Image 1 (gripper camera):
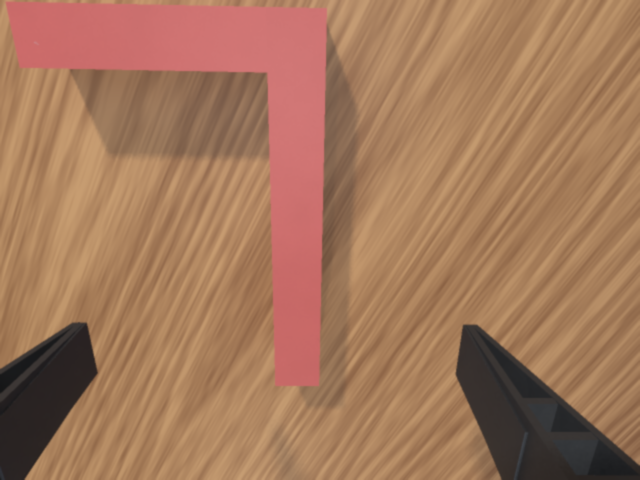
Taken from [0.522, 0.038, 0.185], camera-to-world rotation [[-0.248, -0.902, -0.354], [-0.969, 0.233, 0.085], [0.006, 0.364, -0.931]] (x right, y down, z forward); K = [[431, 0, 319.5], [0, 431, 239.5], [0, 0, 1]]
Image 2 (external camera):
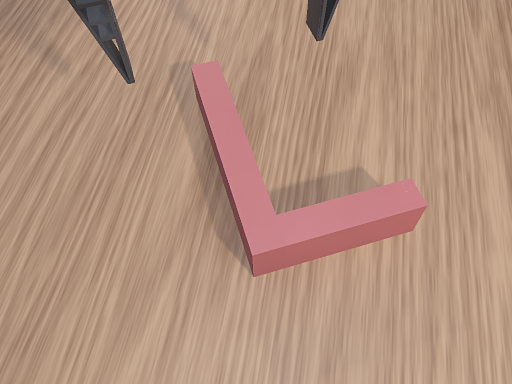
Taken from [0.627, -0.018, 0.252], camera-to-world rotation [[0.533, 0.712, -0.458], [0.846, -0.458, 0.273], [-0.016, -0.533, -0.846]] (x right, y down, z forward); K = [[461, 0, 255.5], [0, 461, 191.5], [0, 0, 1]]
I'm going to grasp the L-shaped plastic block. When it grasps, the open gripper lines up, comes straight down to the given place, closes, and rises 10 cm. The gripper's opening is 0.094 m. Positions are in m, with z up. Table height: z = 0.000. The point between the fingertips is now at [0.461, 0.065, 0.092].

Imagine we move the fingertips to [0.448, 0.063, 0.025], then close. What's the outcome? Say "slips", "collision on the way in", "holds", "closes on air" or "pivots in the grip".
holds

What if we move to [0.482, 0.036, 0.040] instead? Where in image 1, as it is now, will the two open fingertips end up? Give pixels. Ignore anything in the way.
[216, 190] and [488, 192]

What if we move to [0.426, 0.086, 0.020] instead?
[162, 325] and [374, 326]
